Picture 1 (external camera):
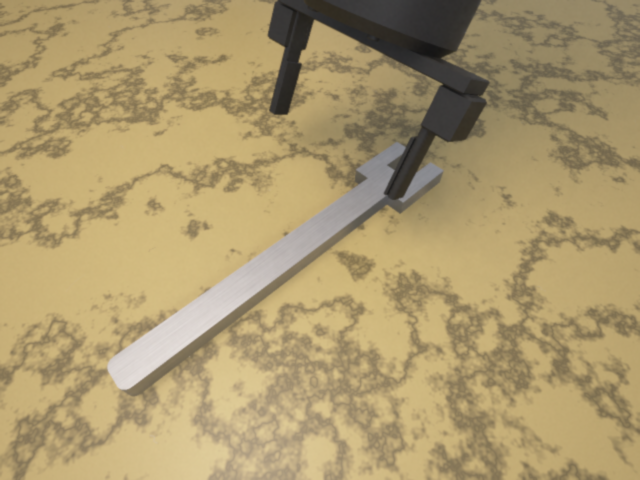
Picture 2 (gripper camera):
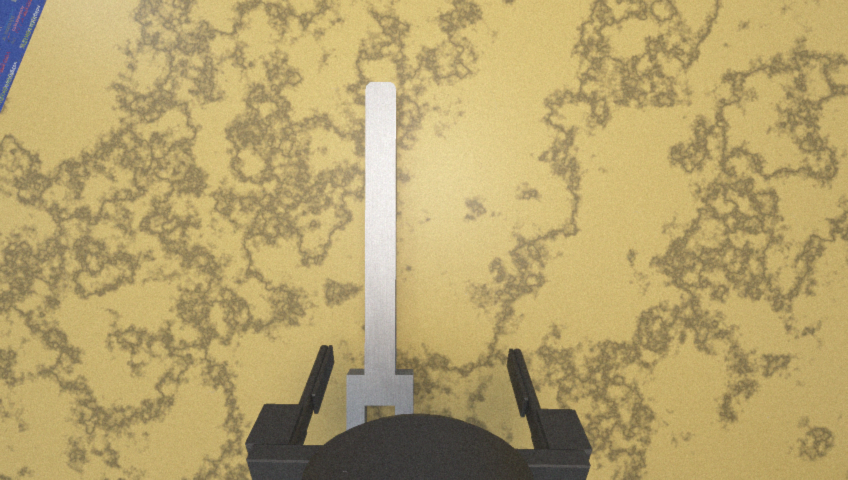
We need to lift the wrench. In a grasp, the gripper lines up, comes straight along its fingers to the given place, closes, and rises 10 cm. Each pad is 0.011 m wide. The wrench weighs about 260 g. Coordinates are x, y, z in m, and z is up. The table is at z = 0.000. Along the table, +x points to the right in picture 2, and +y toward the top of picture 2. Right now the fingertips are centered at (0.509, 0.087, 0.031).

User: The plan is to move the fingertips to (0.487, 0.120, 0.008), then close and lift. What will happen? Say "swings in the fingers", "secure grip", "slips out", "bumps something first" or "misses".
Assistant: secure grip

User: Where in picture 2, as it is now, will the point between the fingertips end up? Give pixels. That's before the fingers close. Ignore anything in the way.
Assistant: (379, 279)
